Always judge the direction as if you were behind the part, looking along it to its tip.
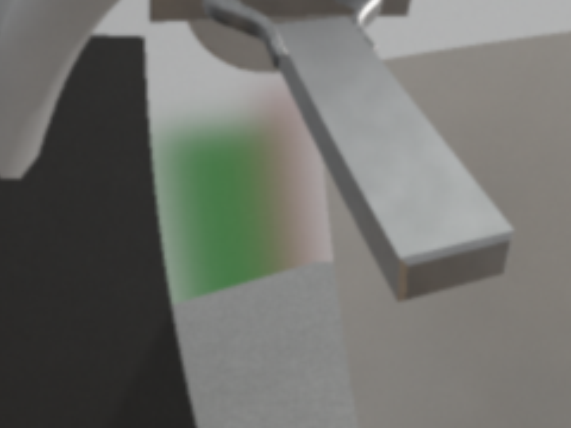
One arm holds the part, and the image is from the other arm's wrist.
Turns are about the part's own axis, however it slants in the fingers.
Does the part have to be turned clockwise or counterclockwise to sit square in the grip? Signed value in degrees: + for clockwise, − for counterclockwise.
-5

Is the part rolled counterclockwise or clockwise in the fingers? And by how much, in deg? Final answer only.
5° clockwise
